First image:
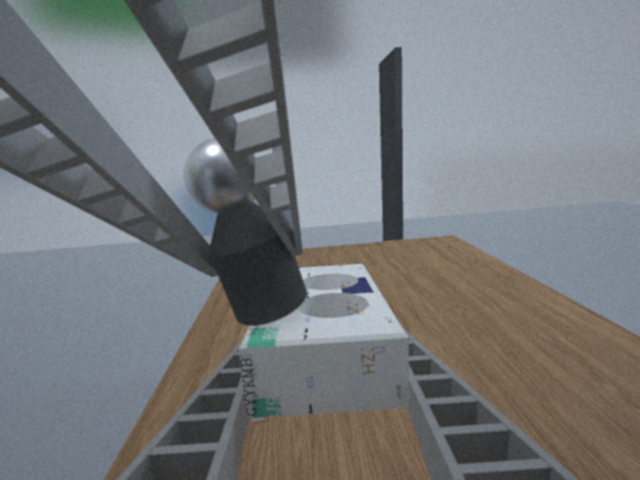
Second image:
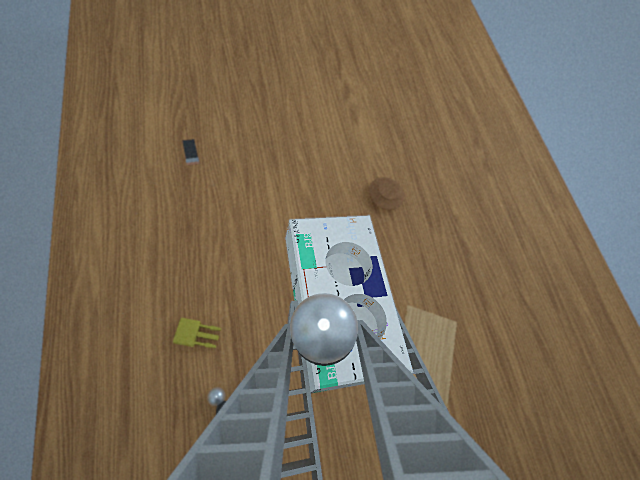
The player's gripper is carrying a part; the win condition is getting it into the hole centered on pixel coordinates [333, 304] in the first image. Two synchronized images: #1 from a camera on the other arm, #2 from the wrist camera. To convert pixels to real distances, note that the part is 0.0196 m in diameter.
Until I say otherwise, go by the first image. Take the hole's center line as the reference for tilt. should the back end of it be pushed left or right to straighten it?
right
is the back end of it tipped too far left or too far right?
left
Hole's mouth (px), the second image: [361, 318]
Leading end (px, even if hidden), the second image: [324, 335]
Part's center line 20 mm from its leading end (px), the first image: [245, 235]
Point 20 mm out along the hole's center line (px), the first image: [328, 233]
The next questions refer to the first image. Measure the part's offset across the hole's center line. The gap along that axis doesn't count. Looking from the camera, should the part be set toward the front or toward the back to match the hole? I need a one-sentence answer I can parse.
It should be set toward the back.
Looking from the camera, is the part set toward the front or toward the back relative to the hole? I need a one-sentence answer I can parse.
It is set toward the front.
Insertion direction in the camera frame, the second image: [-0.19, 0.48, 0.86]
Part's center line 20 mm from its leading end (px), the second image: [324, 331]
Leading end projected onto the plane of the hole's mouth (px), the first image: [273, 314]
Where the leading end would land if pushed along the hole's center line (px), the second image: [323, 336]
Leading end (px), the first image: [272, 304]
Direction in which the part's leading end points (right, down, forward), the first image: [0.28, 0.91, 0.30]
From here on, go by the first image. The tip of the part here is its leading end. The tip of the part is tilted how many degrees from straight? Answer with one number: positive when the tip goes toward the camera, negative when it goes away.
-8°
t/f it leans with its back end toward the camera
true
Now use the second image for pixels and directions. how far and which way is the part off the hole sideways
15.0 mm left
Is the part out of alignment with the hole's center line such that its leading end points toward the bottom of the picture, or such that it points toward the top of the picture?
Up
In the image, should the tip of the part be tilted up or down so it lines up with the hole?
down
